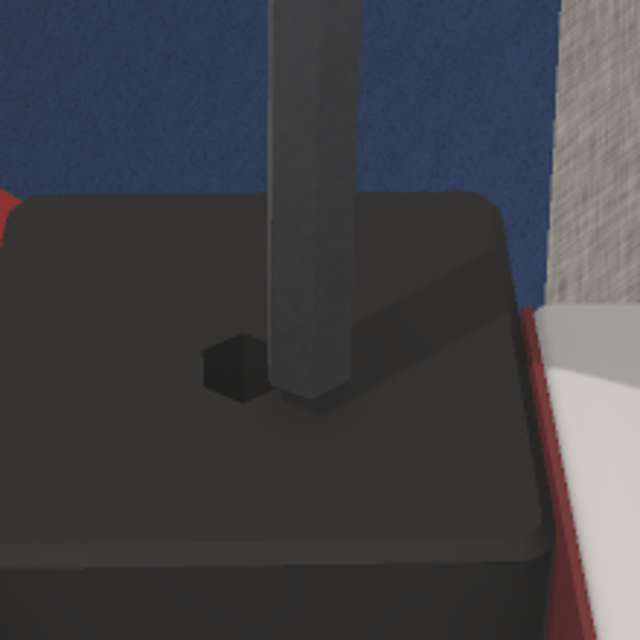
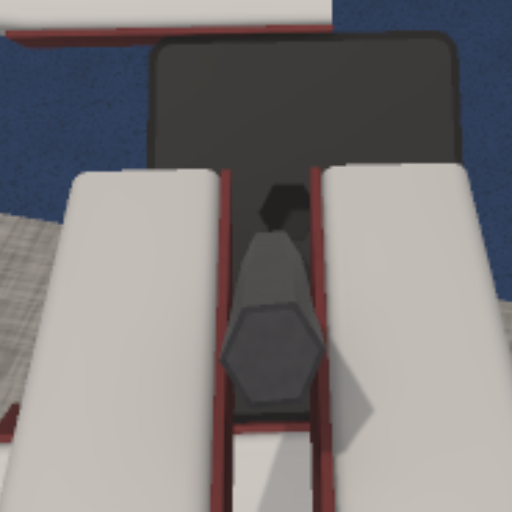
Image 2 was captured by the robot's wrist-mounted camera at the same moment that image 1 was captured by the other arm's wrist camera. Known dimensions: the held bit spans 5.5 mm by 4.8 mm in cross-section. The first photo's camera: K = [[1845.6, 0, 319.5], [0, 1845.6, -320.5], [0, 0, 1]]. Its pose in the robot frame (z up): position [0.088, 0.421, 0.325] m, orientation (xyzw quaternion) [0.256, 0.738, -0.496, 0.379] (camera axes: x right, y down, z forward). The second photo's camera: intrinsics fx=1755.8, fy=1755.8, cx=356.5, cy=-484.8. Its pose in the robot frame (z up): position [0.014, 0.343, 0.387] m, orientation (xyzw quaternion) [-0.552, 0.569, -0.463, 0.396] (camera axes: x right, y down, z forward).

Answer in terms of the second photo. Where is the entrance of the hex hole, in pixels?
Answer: x=288, y=212

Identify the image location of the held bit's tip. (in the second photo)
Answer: x=271, y=259

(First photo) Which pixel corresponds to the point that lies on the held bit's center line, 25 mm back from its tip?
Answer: x=314, y=27

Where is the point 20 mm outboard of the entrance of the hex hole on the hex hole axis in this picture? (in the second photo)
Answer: x=291, y=221

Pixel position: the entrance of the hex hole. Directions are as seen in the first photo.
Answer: x=242, y=367

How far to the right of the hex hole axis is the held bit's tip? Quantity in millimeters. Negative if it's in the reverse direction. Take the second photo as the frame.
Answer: -1.5

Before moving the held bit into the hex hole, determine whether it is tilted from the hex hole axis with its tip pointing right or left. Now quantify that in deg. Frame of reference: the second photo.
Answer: 0°

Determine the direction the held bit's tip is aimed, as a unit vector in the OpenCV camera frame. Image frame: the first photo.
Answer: [-0.02, 0.91, 0.42]

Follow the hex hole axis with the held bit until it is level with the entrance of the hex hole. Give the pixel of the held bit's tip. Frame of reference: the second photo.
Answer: x=271, y=258

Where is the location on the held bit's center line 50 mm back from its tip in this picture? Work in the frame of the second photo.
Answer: x=272, y=307

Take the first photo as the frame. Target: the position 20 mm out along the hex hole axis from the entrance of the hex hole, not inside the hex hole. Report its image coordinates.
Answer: x=242, y=105

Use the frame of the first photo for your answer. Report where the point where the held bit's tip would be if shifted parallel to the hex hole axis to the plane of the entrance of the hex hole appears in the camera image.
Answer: x=307, y=387

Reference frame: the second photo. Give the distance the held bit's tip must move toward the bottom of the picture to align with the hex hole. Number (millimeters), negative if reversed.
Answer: -4.0

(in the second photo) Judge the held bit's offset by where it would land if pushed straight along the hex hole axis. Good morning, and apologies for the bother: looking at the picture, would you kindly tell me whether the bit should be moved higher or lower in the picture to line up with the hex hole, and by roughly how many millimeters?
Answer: Higher, by 4.0 mm

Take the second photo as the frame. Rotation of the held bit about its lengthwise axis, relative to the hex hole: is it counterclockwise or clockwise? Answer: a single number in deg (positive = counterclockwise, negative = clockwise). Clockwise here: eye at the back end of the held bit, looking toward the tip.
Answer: 4

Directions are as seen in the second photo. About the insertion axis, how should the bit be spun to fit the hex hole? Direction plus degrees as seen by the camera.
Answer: CW 4°

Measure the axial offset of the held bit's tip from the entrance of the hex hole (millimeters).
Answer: 1.5 mm

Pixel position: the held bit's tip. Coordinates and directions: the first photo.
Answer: x=307, y=368

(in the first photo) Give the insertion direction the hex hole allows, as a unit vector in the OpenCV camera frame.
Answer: [-0.02, 0.91, 0.42]
